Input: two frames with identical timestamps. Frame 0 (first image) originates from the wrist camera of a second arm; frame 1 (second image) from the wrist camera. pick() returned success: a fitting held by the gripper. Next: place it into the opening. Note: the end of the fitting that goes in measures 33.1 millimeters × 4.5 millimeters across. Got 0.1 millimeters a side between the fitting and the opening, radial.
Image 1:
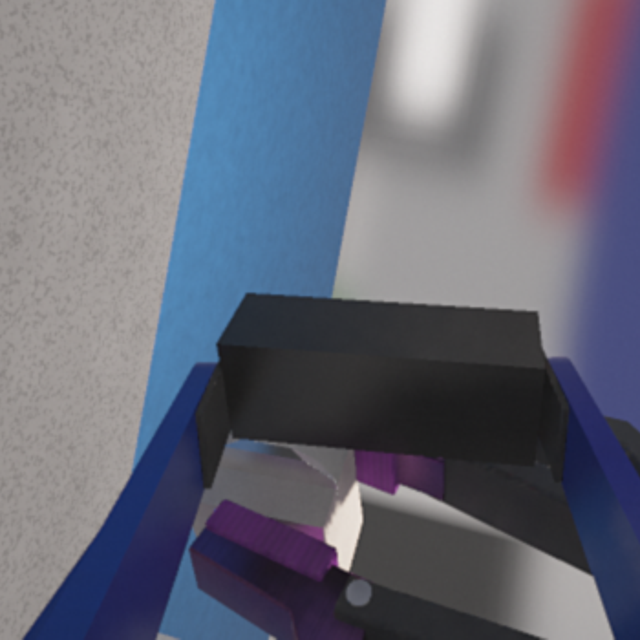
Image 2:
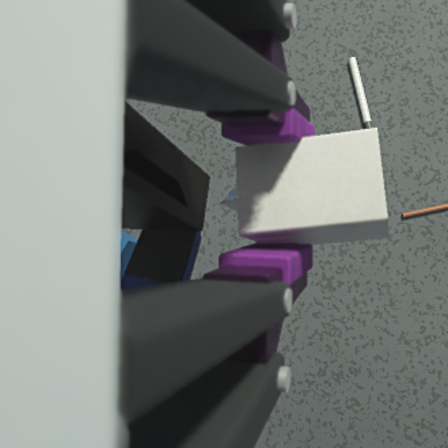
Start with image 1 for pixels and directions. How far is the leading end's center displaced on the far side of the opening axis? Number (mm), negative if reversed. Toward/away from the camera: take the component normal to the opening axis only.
8.6

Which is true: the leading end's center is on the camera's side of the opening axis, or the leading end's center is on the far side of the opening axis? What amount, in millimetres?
8.6 mm to the far side

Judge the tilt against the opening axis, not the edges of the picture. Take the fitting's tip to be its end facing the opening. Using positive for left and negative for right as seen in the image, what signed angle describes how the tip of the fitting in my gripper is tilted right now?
2.7°

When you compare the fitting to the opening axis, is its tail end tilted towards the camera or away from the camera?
Away

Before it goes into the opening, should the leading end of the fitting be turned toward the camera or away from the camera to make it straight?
away

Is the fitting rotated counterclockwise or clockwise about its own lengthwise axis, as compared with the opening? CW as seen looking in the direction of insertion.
Counterclockwise
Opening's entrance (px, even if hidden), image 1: [377, 430]
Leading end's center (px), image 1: [264, 448]
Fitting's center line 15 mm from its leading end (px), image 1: [274, 488]
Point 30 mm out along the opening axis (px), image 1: [381, 528]
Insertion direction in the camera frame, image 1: [-0.02, -0.91, -0.42]
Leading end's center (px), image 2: [233, 205]
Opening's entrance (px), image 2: [157, 176]
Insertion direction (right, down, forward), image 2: [-0.98, -0.01, 0.21]
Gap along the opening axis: 9.1 mm
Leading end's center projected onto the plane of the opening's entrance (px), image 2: [201, 204]
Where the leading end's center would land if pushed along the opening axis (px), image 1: [260, 417]

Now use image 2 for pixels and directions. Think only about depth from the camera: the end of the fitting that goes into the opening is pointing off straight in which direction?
Toward the camera

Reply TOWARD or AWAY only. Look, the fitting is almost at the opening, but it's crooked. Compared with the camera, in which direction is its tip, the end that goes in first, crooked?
TOWARD
